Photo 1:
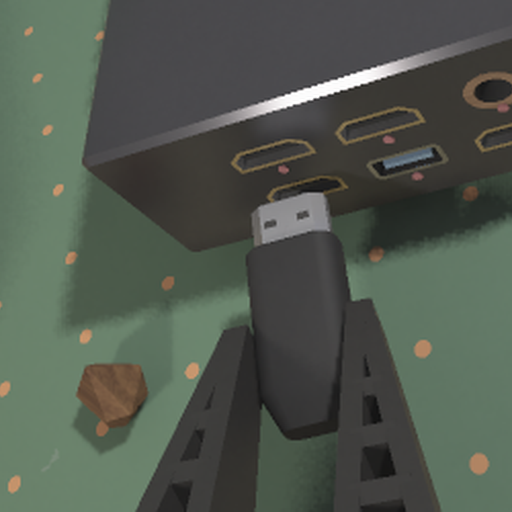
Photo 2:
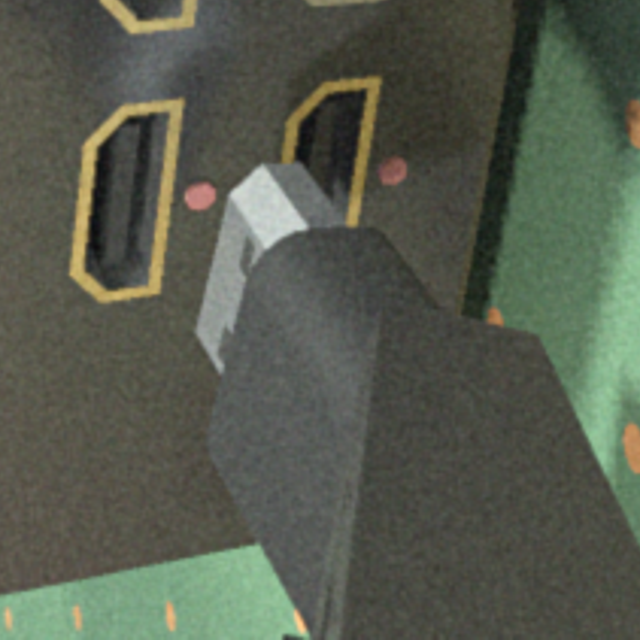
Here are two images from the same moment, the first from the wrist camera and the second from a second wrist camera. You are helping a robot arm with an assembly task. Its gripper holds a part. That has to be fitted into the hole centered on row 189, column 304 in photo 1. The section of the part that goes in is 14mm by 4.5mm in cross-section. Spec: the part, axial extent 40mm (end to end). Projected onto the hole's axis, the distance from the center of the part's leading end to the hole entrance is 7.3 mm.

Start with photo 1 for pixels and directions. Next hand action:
Swing the part's tail end 7.2° left, pivoting on its tip. Turn it 8.7° counterclockwise, as seen from its tail end. Move the part 3 mm right and 7 mm away from the camera. Then guide it straight in.
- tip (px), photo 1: (287, 203)
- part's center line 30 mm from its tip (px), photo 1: (309, 366)
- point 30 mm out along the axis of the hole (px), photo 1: (305, 341)
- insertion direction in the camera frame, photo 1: [-0.01, -0.75, 0.66]
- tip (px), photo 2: (242, 259)
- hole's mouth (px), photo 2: (321, 177)
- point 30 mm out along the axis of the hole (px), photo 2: (494, 516)
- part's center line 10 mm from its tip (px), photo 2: (305, 355)
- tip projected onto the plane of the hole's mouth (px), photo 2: (210, 186)
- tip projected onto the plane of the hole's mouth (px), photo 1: (287, 169)
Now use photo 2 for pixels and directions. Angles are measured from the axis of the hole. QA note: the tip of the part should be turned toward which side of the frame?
Right
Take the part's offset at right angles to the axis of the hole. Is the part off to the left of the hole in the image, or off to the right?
It's off to the left.
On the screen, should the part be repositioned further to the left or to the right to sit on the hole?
It should be repositioned further to the right.
